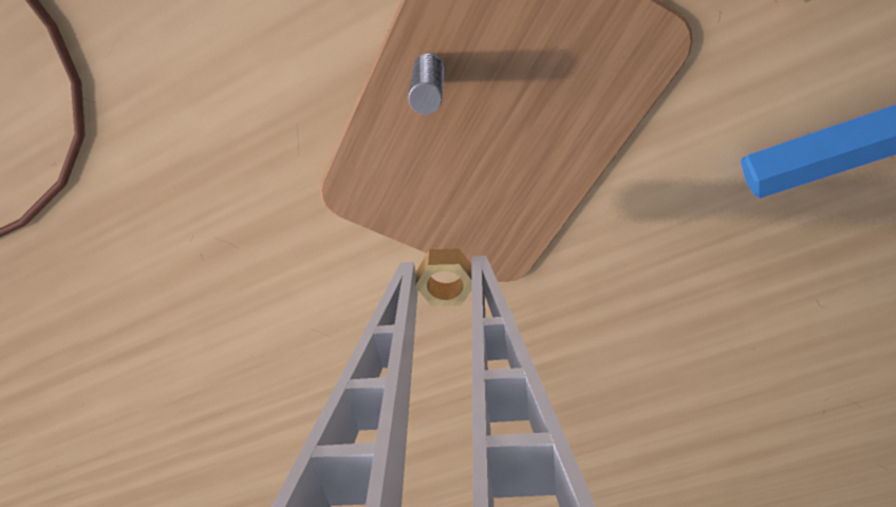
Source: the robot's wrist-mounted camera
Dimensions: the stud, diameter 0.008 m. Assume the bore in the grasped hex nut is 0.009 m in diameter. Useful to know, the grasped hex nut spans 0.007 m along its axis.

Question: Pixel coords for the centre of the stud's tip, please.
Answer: [425, 99]
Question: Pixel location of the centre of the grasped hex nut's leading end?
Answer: [445, 269]
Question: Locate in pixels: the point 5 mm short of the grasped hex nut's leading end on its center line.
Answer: [445, 281]
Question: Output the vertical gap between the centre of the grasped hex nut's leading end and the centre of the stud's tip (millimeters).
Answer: 10.7 mm
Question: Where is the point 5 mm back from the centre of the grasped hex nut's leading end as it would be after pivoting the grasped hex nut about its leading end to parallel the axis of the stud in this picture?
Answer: [445, 281]
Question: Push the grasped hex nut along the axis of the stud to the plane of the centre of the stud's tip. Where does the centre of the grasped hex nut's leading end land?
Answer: [446, 244]
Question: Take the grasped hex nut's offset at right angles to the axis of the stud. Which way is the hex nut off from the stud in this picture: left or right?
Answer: right
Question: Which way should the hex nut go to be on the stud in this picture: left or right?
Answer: left
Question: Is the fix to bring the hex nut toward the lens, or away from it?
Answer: Toward the lens, 40.0 mm.
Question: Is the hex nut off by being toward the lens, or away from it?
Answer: Away from the lens, 40.0 mm.
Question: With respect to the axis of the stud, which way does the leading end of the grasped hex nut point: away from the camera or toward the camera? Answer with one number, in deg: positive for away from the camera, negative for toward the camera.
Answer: 1
